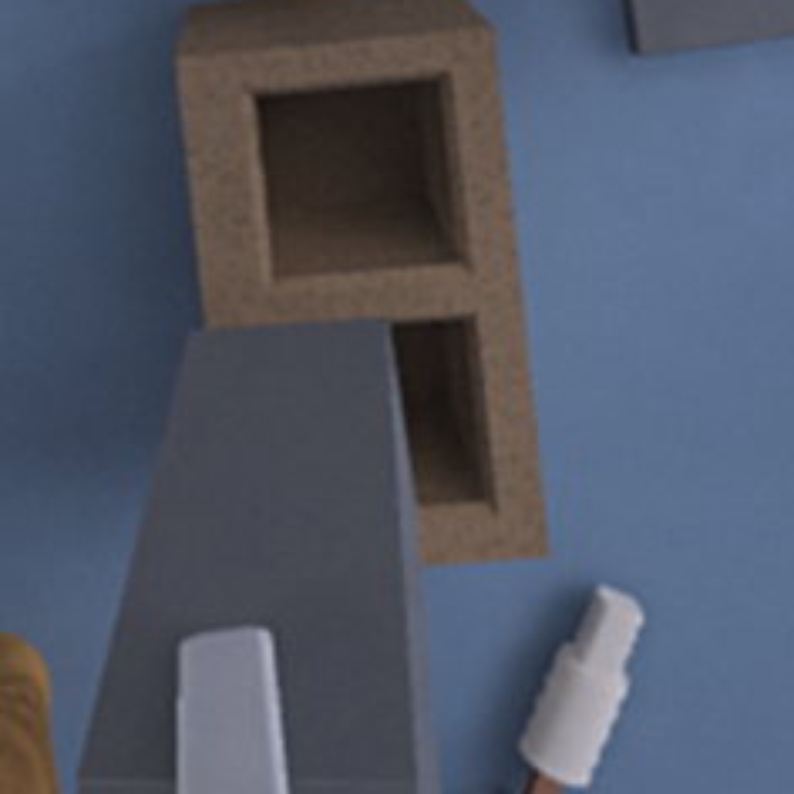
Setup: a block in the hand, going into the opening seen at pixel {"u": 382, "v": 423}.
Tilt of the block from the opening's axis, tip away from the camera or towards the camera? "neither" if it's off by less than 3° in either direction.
neither

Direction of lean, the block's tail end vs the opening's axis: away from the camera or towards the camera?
Away

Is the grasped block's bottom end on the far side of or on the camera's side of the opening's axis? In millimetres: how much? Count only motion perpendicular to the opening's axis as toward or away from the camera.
12.4 mm to the camera's side

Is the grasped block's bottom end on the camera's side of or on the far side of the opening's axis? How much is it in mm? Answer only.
12.4 mm to the camera's side

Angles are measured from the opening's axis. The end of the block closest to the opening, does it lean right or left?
It leans right.

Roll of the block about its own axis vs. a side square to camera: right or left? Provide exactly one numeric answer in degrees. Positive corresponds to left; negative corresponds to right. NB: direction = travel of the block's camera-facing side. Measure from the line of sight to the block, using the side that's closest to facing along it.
12

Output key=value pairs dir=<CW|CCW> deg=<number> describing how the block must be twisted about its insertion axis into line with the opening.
dir=CW deg=3

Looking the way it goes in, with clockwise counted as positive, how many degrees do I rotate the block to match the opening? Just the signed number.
+3
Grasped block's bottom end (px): (301, 417)
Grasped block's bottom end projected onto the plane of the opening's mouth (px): (295, 357)
